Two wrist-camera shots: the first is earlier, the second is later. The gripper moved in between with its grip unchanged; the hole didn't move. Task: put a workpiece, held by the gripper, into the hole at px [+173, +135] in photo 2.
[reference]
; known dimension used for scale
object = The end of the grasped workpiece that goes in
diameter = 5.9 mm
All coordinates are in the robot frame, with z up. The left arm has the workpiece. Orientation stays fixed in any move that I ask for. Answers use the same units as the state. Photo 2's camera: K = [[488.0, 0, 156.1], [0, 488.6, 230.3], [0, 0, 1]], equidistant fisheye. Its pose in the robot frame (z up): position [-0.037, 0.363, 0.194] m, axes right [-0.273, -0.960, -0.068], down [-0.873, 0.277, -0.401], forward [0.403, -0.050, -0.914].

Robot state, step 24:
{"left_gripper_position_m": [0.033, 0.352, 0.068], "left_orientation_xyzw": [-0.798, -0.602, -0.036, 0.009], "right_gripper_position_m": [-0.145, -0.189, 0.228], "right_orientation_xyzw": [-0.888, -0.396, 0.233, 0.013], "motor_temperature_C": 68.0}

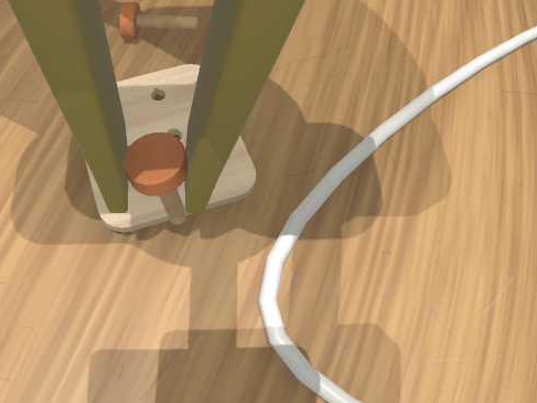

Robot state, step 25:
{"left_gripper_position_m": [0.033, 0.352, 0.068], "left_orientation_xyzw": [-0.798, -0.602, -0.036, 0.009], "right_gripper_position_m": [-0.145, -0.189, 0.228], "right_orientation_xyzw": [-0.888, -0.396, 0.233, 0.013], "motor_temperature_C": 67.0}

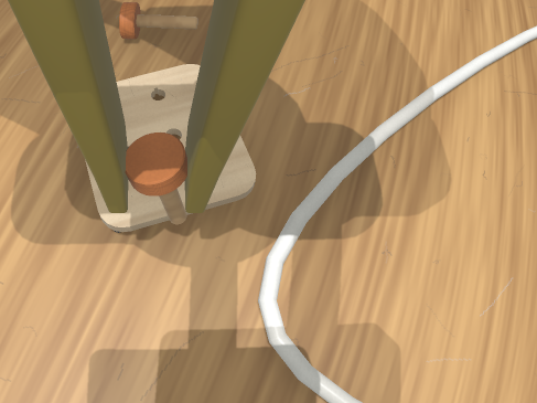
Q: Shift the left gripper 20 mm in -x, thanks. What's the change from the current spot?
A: [-0.020, 0.000, 0.000]
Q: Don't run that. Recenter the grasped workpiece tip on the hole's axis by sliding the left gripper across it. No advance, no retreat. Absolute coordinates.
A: [0.069, 0.343, 0.068]
